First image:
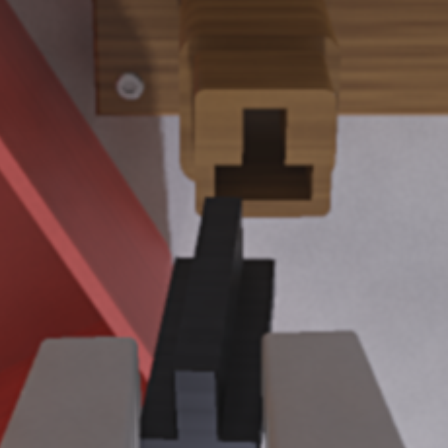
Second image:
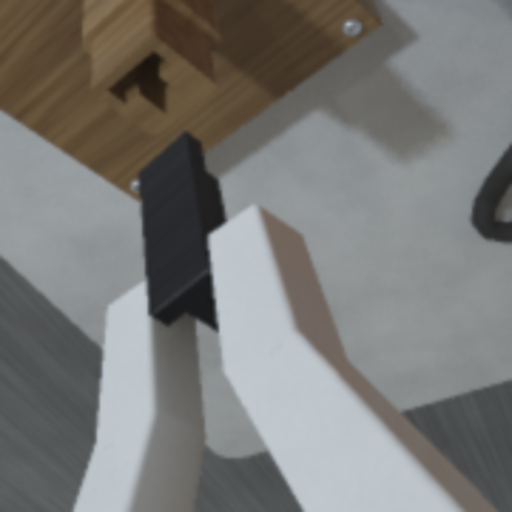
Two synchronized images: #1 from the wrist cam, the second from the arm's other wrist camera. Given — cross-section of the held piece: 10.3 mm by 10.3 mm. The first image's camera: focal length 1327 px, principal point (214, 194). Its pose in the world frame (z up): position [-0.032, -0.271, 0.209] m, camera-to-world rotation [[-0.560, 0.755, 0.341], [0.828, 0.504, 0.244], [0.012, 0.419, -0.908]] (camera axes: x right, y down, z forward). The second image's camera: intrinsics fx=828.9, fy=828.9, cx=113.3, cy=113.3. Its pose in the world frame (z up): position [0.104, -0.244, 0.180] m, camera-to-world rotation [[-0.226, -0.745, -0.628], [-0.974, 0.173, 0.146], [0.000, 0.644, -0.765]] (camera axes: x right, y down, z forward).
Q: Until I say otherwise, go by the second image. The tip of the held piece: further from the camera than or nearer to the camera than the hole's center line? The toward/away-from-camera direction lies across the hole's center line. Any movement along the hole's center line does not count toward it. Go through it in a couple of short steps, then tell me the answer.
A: The second image: leading end at (186, 168), hole at (153, 89)
The first image: leading end at (225, 240), hole at (263, 155)
Let g be the gap along the axis, d the offset away from the second image's camera, and s the offset to the right in the second image
s ≈ 4.2 mm
In the second image it looks 12.3 mm out along the axis: 0.62 g + 0.78 d - 0.02 s = 12.3
In the first image it looks 8.1 mm out along the axis: 0.39 g - 0.61 d - 0.69 s = 8.1
Solving: g = 23.6 mm, d = -2.9 mm
So: Nearer
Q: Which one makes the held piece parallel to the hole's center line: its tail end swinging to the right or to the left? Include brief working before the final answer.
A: Leading end at (186, 168)
20 mm back along its center line: (200, 261)
If it were straight, that would be at (196, 273)
The difference has a component of 4.8 px to the right
At about 7.6 px/mm, that's 4.8 / 7.6 = 0.6 mm
Its tail end leans asin(0.6 / 20) = 2° that way, so its leading end points to the left
So: Left
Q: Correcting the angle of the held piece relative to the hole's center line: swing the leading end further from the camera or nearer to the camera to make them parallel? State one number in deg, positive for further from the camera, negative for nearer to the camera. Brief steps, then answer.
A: If it were straight, the held piece would be seen about 44° from end-on
It's seen about 38° from end-on
Its tail end leans 44 - 38 = 6° nearer to the camera, so its leading end points further from the camera
So: -6
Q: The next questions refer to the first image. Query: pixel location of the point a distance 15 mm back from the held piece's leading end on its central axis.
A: (211, 323)
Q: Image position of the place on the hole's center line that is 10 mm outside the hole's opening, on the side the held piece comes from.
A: (268, 190)
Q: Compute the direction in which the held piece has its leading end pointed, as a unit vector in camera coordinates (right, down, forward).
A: [0.09, -0.47, 0.88]
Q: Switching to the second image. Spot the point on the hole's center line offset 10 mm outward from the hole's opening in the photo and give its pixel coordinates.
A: (156, 126)
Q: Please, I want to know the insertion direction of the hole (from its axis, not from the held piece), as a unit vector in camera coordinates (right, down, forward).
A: [0.00, -0.64, 0.76]
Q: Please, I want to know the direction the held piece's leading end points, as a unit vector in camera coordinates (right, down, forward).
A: [-0.02, -0.55, 0.83]
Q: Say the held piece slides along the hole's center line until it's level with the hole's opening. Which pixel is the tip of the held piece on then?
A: (176, 74)
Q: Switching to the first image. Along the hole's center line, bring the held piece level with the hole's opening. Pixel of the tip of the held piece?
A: (221, 150)
